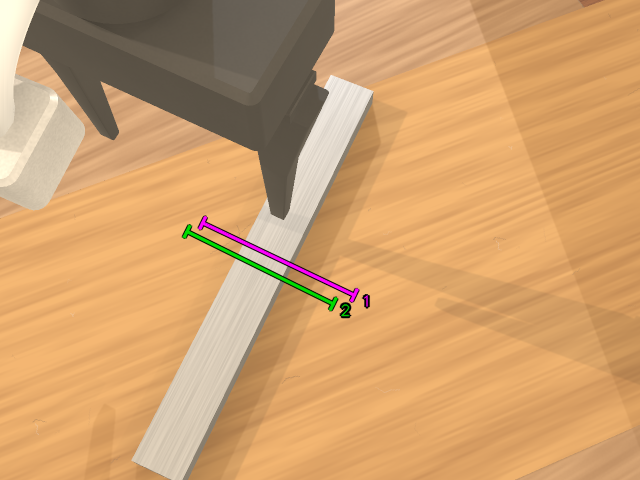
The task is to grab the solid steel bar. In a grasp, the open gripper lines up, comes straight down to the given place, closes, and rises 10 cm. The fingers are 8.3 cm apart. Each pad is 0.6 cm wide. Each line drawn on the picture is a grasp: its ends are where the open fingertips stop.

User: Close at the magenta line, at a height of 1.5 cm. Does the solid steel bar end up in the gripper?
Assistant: No.
